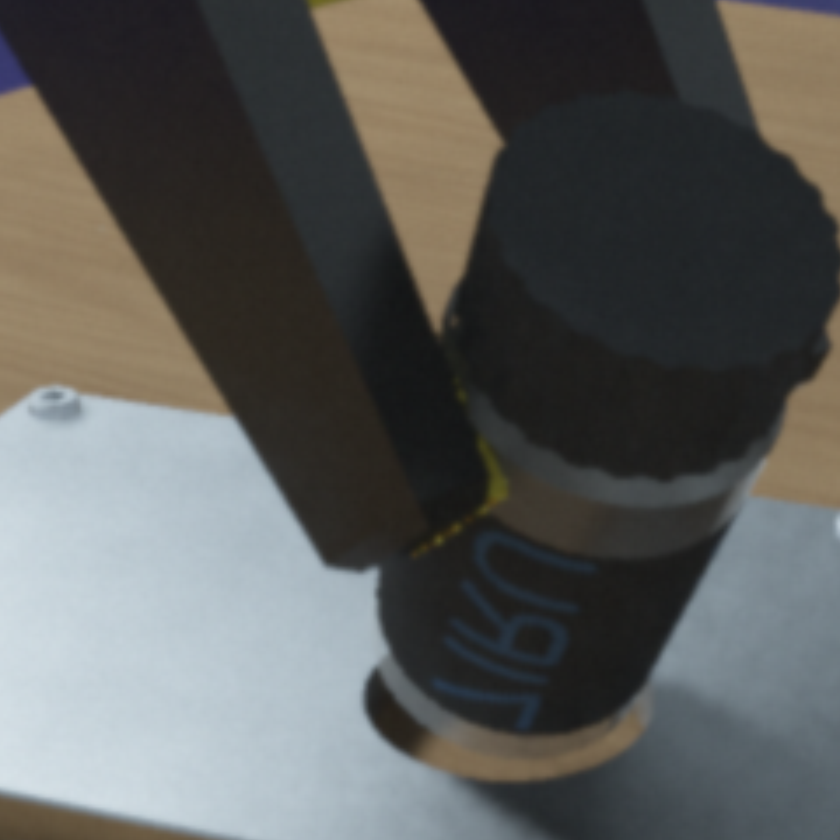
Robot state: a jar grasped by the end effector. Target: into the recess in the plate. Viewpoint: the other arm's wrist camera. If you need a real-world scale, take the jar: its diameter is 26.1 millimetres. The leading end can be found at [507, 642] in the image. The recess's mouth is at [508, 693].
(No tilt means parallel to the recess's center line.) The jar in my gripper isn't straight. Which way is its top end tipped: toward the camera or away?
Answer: Toward the camera.
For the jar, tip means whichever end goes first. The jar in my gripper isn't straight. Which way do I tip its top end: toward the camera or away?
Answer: Away from the camera.
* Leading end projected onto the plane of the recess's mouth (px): [506, 692]
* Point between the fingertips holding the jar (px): [601, 470]
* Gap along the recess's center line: 5.5 mm
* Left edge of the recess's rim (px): [362, 691]
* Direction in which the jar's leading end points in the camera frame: [-0.23, 0.52, 0.82]
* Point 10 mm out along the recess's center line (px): [510, 601]
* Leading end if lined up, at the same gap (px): [509, 643]
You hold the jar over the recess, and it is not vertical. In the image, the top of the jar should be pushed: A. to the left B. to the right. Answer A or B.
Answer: A
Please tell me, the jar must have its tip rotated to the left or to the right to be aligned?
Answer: To the right.
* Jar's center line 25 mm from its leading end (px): [568, 485]
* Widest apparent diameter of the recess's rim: 292 px
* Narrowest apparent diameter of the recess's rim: 161 px
